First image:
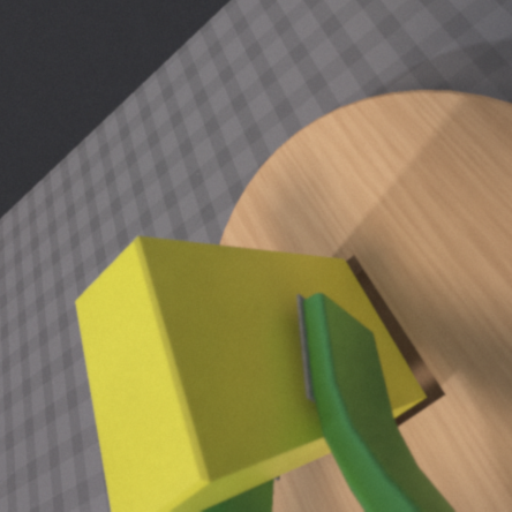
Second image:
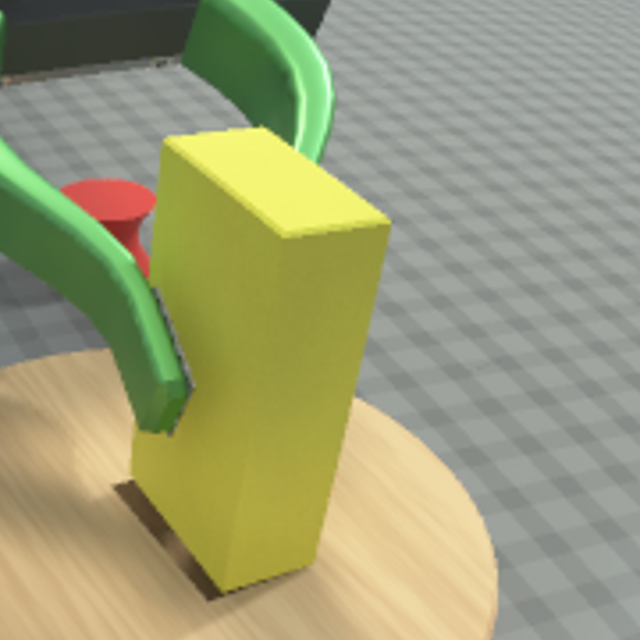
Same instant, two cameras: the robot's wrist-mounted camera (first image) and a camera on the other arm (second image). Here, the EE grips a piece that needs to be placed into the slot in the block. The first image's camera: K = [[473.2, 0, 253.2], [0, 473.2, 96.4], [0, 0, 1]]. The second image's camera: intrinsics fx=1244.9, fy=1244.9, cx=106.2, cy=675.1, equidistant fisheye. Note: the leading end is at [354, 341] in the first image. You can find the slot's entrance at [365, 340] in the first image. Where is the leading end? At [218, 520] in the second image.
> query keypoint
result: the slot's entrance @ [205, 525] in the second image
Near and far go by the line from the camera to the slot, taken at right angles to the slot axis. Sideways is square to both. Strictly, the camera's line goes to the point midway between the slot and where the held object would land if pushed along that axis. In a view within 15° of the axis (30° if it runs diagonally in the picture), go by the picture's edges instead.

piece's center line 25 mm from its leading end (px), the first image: [295, 350]
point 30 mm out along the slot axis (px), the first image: [300, 354]
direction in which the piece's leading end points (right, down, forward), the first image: [0.64, 0.30, 0.71]
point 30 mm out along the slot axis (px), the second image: [216, 383]
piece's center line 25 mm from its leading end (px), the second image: [237, 405]
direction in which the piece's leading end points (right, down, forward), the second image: [-0.06, 0.67, 0.74]
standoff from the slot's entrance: 1.1 mm
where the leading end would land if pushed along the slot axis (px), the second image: [218, 525]
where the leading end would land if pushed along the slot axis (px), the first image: [356, 341]

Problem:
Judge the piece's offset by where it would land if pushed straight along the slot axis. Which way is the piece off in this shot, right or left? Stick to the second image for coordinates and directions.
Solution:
It's off to the right.

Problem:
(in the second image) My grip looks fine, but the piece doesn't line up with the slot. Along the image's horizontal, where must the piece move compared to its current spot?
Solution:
To the left of it.

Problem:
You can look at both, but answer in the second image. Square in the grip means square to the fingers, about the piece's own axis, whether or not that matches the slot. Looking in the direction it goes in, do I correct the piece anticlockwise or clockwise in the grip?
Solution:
clockwise

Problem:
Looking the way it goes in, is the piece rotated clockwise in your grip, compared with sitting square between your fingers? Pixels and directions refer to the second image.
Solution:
No

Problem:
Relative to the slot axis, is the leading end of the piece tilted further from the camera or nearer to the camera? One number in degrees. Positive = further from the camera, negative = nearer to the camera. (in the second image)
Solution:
1

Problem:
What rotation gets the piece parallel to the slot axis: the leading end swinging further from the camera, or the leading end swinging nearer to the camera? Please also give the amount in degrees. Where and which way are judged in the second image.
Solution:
1° nearer

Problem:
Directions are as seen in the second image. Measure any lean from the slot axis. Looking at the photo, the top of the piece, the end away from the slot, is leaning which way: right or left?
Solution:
right

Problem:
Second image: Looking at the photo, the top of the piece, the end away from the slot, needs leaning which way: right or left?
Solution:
left

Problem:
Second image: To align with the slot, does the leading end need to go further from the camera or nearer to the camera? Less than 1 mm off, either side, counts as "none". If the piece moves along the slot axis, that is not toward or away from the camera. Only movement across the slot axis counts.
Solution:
none
